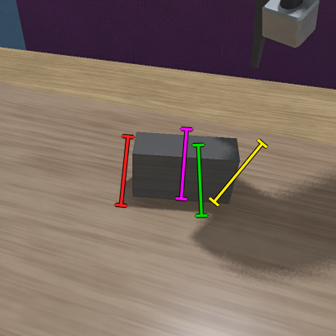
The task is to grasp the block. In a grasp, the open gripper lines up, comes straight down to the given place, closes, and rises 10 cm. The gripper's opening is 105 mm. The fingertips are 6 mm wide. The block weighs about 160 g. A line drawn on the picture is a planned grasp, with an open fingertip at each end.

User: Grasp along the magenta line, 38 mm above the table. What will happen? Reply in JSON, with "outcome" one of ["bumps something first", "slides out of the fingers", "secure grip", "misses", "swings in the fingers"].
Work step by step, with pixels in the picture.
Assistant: Open fingertips: (181, 198) and (186, 129)
Way in: clear.
The fingers overlap it by 16 mm from their tips.
Width at the pads: 33 mm
Once gripped, the pads press on it head-on.
Weight: about 160 g
Center of mass: (183, 168), 2 mm horizontally from the middle of where it's gripped
The pads can hold that.
Answer: {"outcome": "secure grip"}
